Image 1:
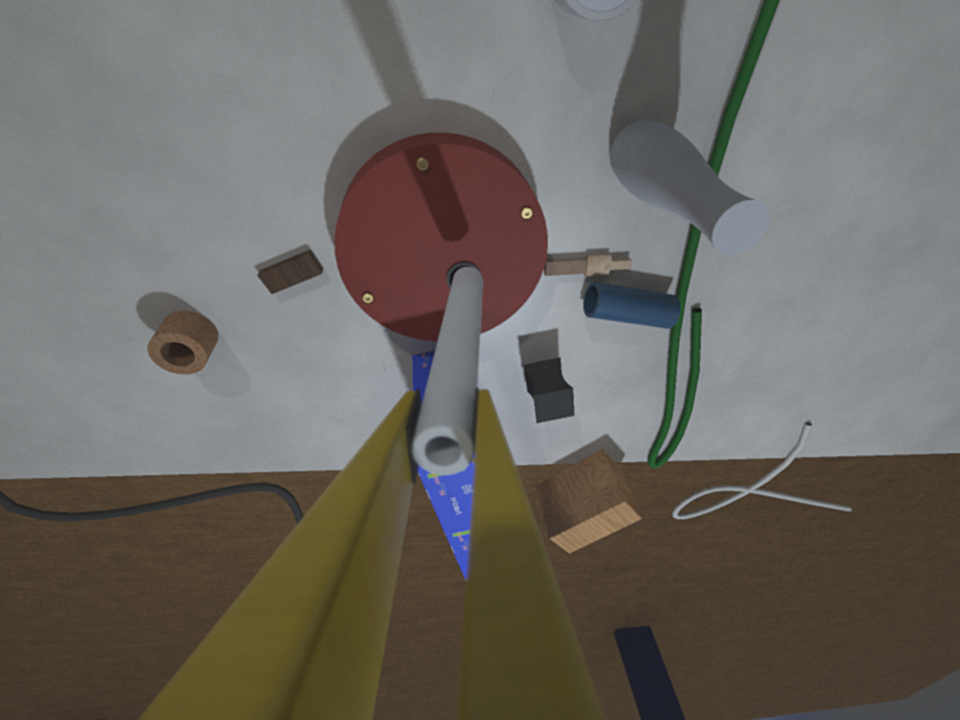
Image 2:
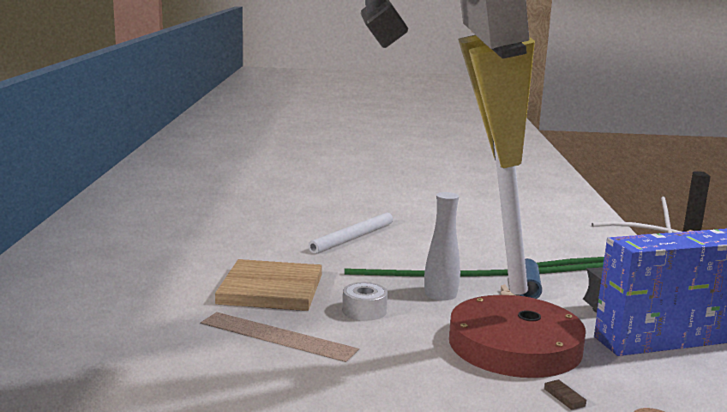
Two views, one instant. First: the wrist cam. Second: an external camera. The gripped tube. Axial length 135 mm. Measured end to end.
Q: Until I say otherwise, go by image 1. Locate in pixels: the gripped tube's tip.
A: x=468, y=281
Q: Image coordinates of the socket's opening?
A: x=464, y=278
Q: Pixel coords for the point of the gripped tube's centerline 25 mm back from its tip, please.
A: x=465, y=298
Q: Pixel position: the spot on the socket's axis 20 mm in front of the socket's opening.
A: x=468, y=298
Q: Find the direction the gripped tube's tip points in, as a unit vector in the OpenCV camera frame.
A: [0.01, -0.44, 0.90]
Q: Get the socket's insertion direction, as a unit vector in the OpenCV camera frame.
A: [-0.13, -0.62, 0.77]
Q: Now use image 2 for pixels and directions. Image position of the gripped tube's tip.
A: x=518, y=289
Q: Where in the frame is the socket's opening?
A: x=529, y=315
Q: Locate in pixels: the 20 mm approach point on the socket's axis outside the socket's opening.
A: x=531, y=293
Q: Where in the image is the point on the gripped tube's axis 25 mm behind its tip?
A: x=516, y=263
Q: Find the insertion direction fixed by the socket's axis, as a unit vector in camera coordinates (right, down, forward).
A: [-0.03, 0.96, 0.29]
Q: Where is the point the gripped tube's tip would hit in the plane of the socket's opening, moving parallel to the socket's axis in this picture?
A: x=516, y=315
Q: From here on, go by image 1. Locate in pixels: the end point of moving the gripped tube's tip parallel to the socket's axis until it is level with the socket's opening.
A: x=463, y=259
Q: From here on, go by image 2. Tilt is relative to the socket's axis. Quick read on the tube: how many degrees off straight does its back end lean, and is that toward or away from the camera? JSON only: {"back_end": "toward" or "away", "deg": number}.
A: {"back_end": "toward", "deg": 12}
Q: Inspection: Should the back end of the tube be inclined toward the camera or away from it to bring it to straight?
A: The back end should be inclined 12° away from the camera.
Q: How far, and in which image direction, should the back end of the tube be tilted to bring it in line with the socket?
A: 9° to the right
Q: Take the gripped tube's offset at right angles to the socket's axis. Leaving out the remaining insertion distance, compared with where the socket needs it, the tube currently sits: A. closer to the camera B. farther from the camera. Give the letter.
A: A
